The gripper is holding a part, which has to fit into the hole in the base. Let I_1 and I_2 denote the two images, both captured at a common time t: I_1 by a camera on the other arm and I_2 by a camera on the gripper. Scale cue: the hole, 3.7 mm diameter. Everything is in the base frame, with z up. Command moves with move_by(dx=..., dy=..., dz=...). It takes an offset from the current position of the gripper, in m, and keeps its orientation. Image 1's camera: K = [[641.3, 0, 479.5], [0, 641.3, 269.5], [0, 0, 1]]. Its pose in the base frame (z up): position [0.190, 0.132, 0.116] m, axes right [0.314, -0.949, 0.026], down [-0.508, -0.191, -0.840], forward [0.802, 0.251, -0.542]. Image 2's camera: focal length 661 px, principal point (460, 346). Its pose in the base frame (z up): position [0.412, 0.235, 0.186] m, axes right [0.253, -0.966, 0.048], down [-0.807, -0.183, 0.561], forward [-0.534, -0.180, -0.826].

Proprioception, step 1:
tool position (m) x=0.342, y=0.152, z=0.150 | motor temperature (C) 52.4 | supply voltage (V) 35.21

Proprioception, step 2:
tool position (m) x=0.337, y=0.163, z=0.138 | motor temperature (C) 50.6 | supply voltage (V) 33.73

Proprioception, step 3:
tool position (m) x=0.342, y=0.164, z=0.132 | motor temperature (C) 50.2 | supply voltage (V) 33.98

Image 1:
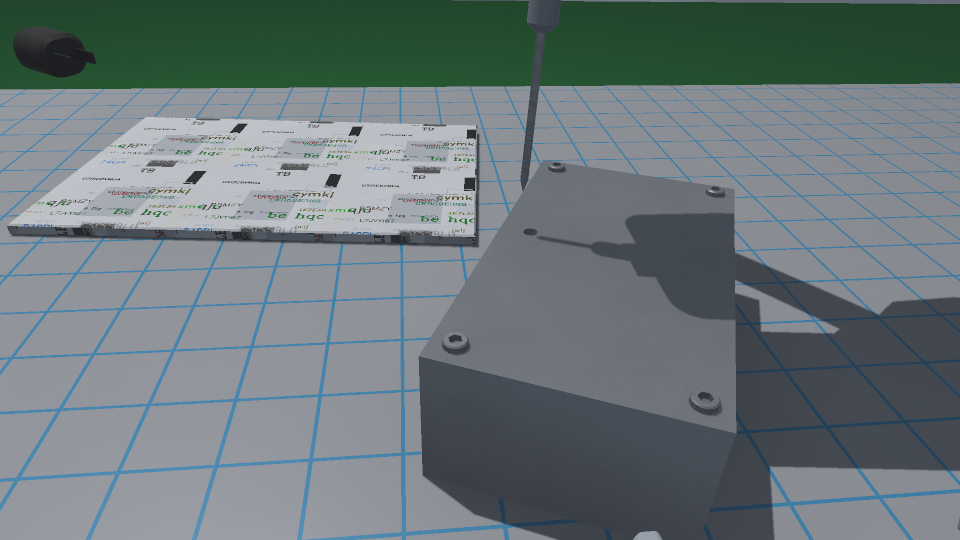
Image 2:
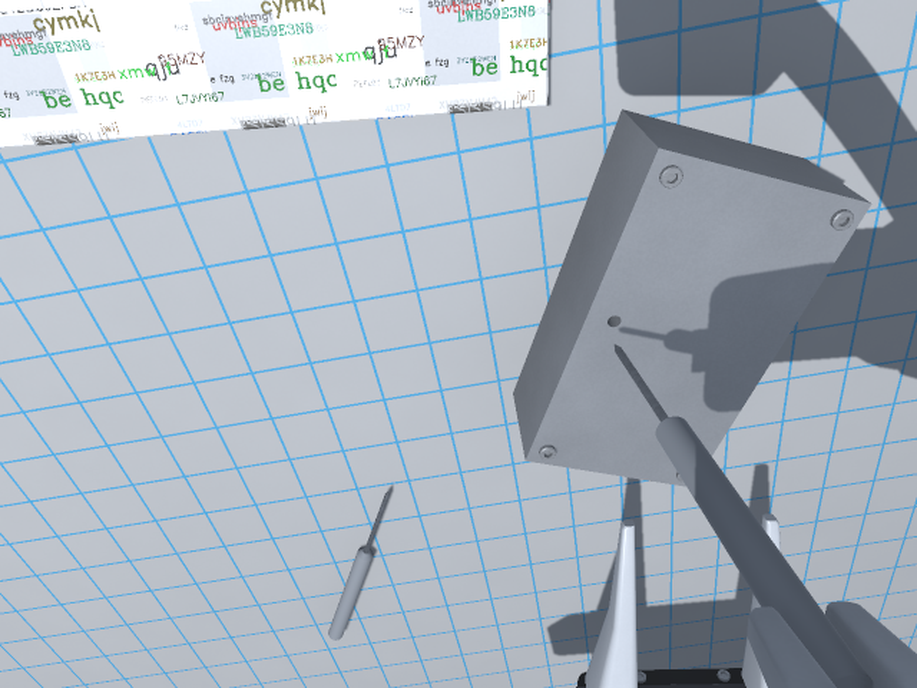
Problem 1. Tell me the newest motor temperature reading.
50.2 C
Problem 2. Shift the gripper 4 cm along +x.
move_by(dx=0.040, dy=0.000, dz=0.000)
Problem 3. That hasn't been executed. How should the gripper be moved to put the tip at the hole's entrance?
move_by(dx=0.001, dy=-0.003, dz=-0.011)
